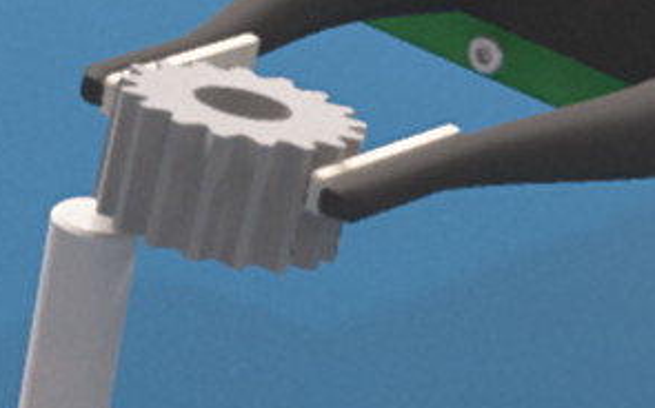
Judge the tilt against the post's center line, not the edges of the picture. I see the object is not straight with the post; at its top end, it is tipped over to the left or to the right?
It is tipped to the right.
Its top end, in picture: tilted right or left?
right
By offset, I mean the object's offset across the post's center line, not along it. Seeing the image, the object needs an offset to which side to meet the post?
The left
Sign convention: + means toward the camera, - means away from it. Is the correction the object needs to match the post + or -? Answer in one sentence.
The correction is -.
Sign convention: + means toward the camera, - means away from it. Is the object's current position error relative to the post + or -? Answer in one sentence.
The error is +.
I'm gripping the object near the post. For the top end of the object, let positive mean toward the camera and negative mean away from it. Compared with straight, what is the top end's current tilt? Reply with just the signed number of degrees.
-6
